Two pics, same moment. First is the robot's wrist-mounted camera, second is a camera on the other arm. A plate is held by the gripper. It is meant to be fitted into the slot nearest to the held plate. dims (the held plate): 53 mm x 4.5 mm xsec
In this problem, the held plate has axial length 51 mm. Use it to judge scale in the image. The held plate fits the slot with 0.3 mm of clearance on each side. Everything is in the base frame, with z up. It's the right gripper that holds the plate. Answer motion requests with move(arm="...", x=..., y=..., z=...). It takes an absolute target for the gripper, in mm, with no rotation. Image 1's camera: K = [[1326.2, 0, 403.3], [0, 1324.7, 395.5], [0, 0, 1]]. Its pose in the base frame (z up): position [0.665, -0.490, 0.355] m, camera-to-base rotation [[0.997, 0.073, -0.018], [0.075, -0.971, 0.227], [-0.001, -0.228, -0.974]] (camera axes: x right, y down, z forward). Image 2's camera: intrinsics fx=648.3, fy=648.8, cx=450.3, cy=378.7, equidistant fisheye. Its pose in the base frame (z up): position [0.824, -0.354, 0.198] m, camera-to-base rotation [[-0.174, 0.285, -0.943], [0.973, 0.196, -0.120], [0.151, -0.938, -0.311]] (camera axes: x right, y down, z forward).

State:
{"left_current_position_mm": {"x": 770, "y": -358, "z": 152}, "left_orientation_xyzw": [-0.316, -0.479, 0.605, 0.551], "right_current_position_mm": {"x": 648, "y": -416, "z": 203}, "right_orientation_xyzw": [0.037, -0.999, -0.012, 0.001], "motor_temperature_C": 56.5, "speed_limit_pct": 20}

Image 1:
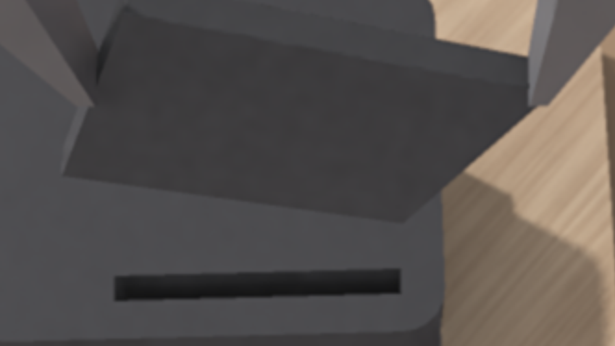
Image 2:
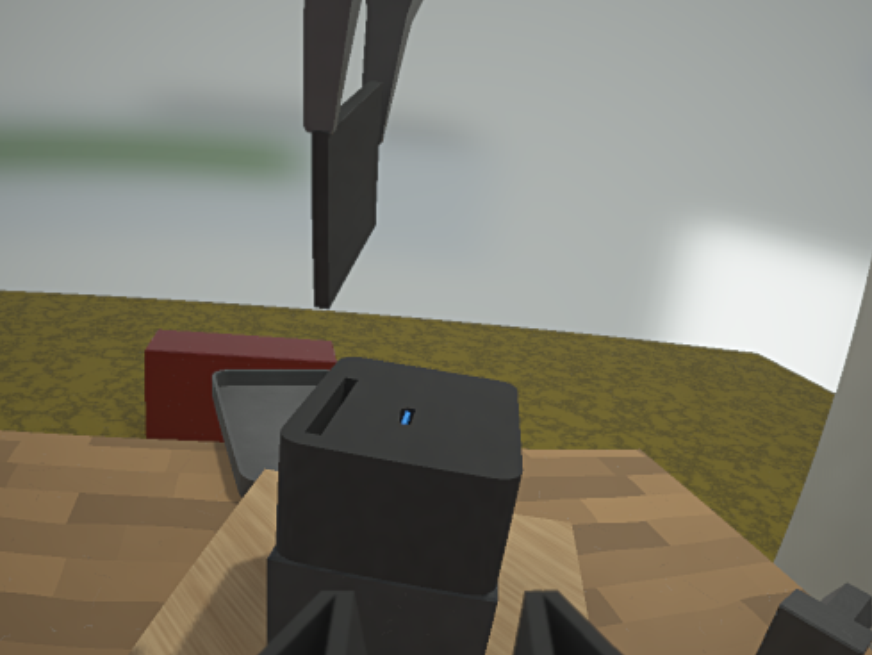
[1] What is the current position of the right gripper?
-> {"x": 648, "y": -416, "z": 203}
